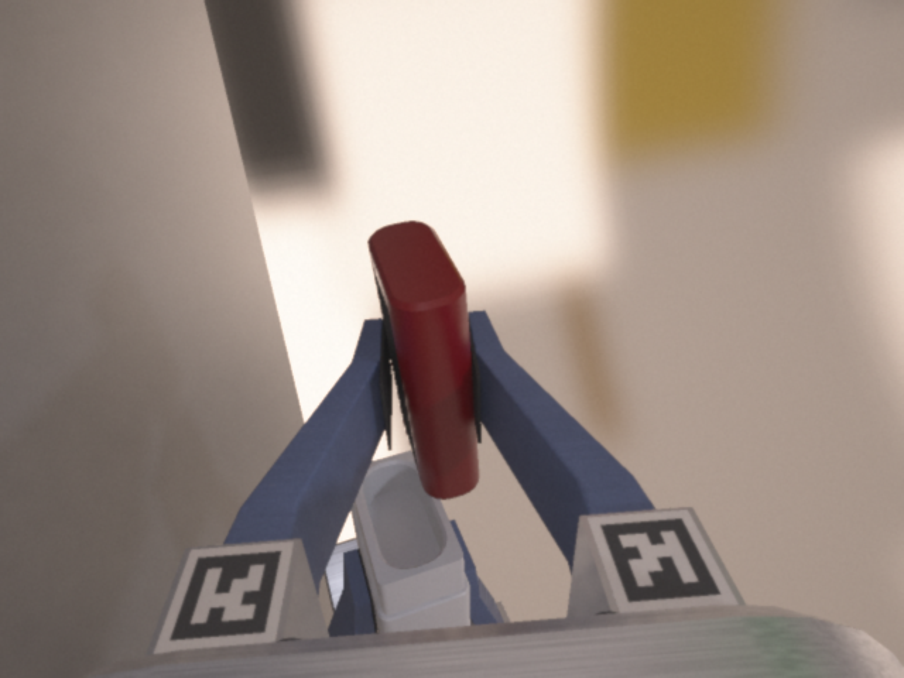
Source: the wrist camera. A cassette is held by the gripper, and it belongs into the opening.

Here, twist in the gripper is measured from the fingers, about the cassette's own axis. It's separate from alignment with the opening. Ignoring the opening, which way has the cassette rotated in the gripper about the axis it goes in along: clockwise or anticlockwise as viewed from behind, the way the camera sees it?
anticlockwise
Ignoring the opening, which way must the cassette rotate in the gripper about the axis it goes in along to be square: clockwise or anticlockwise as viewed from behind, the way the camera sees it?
clockwise
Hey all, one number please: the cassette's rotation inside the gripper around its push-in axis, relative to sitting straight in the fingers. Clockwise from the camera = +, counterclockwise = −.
-12°
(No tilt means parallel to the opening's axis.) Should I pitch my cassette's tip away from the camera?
No.
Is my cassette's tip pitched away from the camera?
Yes.
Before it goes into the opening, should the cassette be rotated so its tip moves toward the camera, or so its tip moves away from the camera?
It should be rotated so its tip moves toward the camera.
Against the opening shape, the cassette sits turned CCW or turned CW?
CW
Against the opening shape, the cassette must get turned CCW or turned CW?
CCW
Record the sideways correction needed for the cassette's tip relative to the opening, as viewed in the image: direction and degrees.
Left, 3°
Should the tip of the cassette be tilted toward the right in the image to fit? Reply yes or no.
no
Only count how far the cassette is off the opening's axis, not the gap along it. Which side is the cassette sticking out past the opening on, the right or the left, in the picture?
right
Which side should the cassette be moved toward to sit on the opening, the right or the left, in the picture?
left
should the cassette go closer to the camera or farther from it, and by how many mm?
closer to the camera, 5.9 mm
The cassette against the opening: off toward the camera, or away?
away
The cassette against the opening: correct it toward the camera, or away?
toward the camera
